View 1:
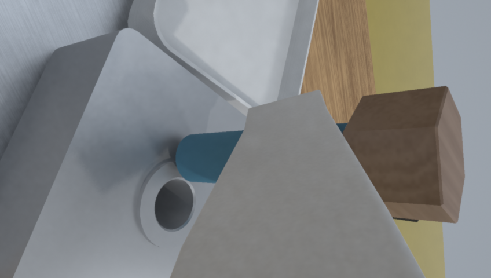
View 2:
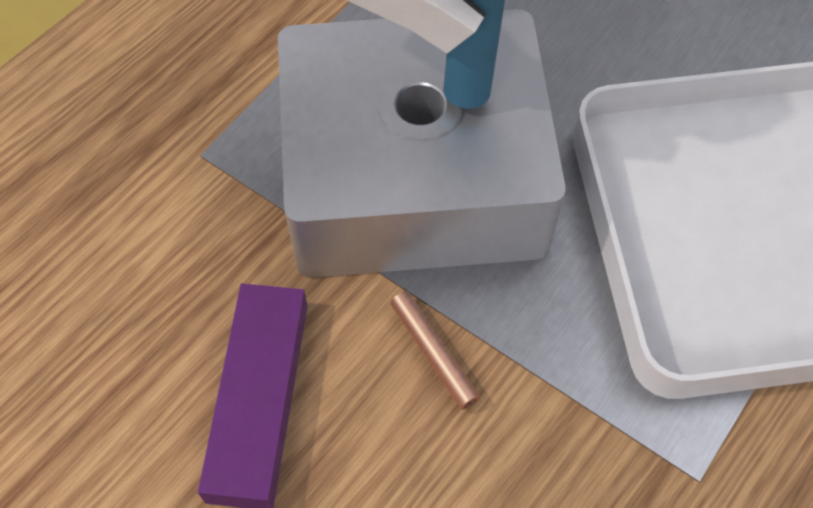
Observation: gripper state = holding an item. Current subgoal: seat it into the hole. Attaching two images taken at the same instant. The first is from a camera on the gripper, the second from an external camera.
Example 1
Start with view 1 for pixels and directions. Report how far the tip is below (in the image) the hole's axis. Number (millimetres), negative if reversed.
-20.8
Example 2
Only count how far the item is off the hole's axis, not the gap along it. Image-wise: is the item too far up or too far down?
Too far up
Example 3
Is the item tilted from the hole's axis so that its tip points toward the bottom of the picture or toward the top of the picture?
Down
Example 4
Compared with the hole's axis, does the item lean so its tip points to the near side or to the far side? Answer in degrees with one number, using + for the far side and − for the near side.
3
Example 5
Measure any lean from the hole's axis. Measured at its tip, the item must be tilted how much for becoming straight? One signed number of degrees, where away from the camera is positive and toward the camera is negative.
-3°
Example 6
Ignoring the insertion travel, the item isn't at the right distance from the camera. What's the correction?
Bring it closer to the camera.
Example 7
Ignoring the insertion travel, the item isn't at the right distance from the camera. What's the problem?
It's too far from the camera.
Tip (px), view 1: (194, 158)
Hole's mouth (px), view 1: (176, 204)
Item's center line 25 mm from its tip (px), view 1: (237, 157)
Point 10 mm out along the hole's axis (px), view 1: (192, 207)
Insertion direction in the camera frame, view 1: [-0.79, -0.02, 0.61]
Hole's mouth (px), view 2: (420, 103)
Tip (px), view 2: (467, 90)
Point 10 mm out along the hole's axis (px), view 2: (420, 89)
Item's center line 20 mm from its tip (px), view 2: (470, 58)
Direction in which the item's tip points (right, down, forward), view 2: [-0.03, 0.52, 0.85]
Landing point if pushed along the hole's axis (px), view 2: (466, 96)
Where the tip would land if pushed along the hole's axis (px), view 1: (187, 157)
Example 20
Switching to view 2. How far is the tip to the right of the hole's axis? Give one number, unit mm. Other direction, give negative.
20.3
